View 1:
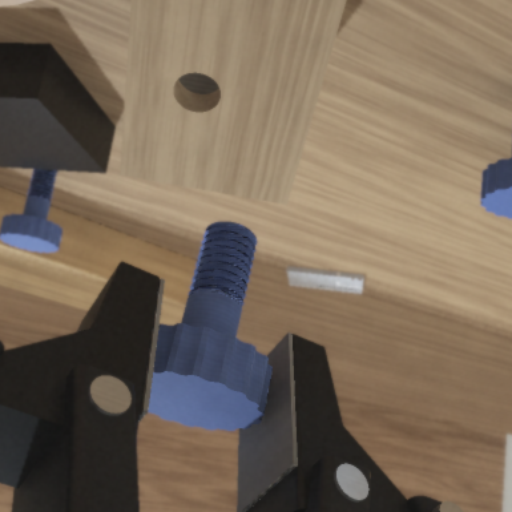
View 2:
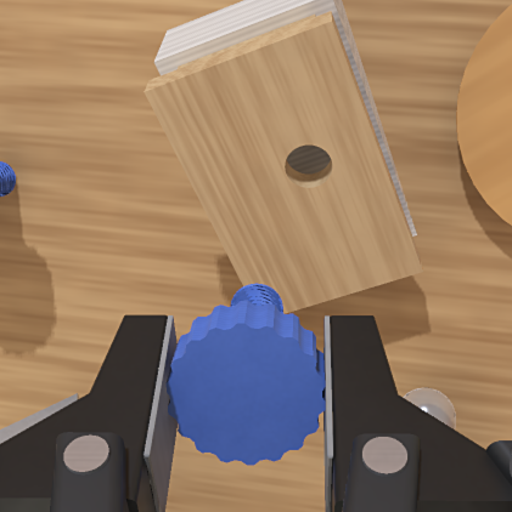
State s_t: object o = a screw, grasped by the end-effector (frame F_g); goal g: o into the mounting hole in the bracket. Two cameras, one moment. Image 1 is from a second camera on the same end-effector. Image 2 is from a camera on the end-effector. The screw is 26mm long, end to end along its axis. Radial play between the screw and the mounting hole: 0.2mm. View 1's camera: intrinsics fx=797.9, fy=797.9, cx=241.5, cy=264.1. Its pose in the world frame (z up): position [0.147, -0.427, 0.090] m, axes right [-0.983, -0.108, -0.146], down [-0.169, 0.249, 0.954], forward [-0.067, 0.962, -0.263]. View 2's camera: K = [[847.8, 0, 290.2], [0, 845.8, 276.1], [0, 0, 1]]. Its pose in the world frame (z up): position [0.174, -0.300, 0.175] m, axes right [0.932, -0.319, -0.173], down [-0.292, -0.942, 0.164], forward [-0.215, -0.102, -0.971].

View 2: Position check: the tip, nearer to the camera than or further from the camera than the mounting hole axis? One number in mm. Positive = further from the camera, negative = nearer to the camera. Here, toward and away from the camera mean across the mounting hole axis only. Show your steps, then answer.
View 2: tip at (257, 307), mounting hole at (308, 166)
View 1: tip at (231, 235), mounting hole at (197, 92)
Let g be the gap along the axis, d the offset away from view 2's camera, and s the offset to the right in view 2
s ≈ -7.4 mm
In view 2 it looks 20.4 mm out along the axis: 0.45 g + 0.89 d + 0.05 s = 20.4
In view 1 it looks 18.9 mm out along the axis: 0.6 g - 0.74 d - 0.29 s = 18.9
Solving: g = 34.9 mm, d = 5.7 mm
Final answer: +5.7
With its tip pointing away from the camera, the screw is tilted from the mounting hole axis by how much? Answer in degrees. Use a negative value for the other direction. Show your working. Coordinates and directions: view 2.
If it were straight, the screw would be seen about 36° from end-on
It's seen about 24° from end-on
Its back end leans 36 - 24 = 12° nearer to the camera, so its tip points further from the camera
Final answer: +12
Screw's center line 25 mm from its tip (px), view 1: (193, 393)
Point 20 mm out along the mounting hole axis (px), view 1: (181, 168)
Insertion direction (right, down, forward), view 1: [0.08, -0.75, 0.66]
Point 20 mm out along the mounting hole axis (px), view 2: (309, 224)
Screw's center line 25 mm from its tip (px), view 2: (246, 391)
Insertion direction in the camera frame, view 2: [0.01, -0.56, 0.83]
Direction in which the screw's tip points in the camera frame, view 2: [0.01, -0.37, 0.93]
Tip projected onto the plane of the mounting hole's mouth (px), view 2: (266, 193)
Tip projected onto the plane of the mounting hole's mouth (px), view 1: (249, 92)
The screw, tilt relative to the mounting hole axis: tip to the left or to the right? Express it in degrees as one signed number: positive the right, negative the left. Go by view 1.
+5
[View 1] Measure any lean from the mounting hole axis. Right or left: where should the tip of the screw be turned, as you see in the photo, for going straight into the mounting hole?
left
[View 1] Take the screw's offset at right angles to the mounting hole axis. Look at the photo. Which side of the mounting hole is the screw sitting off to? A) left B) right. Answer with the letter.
B
